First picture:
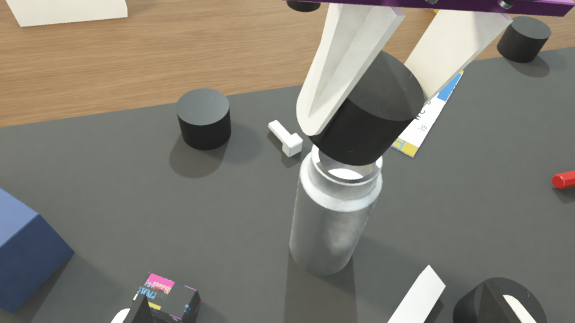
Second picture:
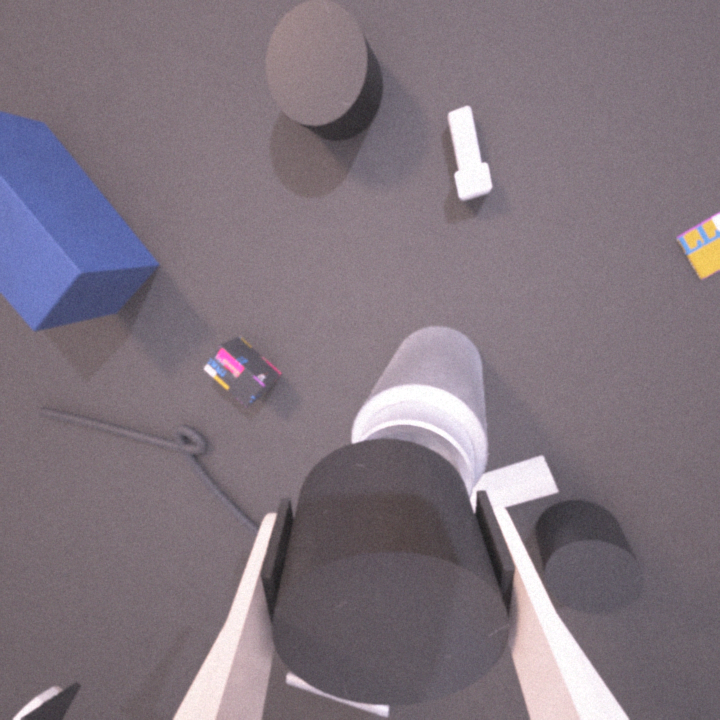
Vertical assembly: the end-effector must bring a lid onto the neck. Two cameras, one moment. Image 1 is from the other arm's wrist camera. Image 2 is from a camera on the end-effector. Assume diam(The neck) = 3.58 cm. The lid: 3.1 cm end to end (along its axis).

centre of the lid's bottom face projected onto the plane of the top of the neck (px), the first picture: (338,153)
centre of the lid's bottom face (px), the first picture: (344,128)
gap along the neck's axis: 18.4 mm
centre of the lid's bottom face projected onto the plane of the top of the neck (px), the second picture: (395,469)
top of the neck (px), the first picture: (347,155)
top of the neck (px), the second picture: (409,478)
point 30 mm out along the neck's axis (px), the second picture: (390,554)
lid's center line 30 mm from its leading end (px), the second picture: (389,631)
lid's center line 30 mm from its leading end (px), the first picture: (376,81)
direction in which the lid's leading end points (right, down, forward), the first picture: [-0.32, 0.55, 0.77]
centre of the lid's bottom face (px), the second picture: (383,508)
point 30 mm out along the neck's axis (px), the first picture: (359,112)

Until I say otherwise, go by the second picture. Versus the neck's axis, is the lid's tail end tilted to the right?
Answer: yes

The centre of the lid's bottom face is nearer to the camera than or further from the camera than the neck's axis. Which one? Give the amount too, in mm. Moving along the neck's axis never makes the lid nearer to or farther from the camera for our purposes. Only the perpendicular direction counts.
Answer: nearer, 1.6 mm

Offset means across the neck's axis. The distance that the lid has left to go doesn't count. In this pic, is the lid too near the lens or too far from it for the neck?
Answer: Too near
